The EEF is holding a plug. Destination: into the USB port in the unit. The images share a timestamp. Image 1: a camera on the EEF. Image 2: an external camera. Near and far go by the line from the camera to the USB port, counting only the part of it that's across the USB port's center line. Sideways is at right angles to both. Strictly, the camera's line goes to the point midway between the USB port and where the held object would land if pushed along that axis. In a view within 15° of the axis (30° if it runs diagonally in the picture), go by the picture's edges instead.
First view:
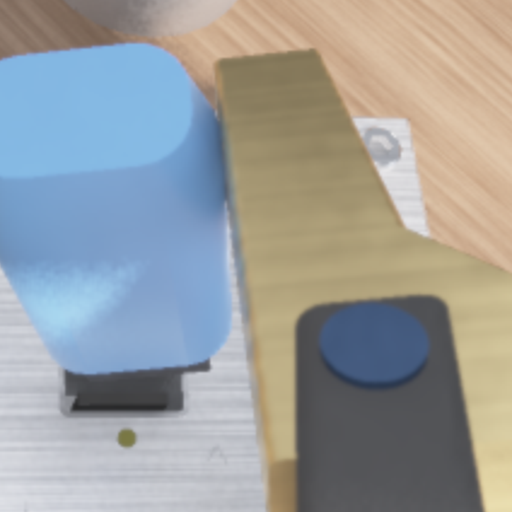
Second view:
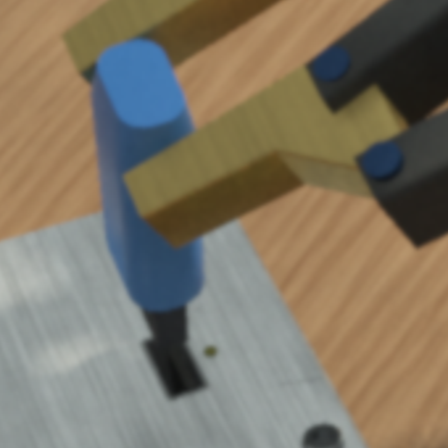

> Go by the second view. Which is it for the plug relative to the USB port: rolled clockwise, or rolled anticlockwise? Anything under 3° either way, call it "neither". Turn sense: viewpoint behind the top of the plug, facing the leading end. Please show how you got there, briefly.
Across its leading end, its midline runs from (143,317) to (174,307)
Matched to the USB port, that would run from (143,317) to (175,307)
So it's rolled about 1° anticlockwise
Answer: neither
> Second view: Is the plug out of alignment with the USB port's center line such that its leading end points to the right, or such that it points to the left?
Left
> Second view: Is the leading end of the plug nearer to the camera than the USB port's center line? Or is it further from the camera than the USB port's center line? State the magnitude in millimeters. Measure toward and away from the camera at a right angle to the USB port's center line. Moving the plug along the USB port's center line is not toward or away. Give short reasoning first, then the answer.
The second view: leading end at (159,312), USB port at (174,364)
The first view: leading end at (148,355), USB port at (124,388)
Let g be the gap along the axis, d the offset away from the second view's camera, and s the offset to the right in the second view
s ≈ -0.8 mm
In the second view it looks 7.3 mm out along the axis: 0.74 g + 0.67 d = 7.3
In the first view it looks 0.5 mm across the axis (right is positive): 0.94 d + 0.35 s = 0.5
Solving: g = 9.1 mm, d = 0.8 mm
Answer: 0.8 mm further
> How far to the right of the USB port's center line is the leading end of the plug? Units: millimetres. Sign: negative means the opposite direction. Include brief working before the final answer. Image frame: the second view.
Leading end at (159,312), USB port at (174,364)
Gap along the axis ≈ 9.1 mm
Pushed straight in, it lands at (167,361)
Its miss has a component of 6.1 px to the left
Scale that way ≈ 7.29 px/mm
Offset = 6.1 / 7.29 = 0.8 mm
Answer: -0.8
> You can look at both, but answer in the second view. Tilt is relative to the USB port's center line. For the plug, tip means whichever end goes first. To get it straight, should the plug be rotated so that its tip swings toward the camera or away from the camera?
Toward the camera
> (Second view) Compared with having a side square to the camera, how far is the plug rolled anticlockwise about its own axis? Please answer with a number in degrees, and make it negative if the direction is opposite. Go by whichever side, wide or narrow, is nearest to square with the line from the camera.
16
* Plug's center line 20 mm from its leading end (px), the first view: (127,282)
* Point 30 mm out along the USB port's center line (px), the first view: (183,283)
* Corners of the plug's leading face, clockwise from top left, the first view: (86,339), (207,327), (211,371), (88,383)
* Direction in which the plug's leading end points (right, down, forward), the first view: [0.10, 0.44, 0.89]
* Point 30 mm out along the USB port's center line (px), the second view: (145,195)
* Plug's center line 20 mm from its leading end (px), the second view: (152,225)
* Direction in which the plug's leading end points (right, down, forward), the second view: [-0.04, 0.63, 0.78]
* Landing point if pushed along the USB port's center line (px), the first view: (132,381)
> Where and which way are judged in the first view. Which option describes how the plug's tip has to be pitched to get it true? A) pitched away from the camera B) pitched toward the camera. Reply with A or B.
B
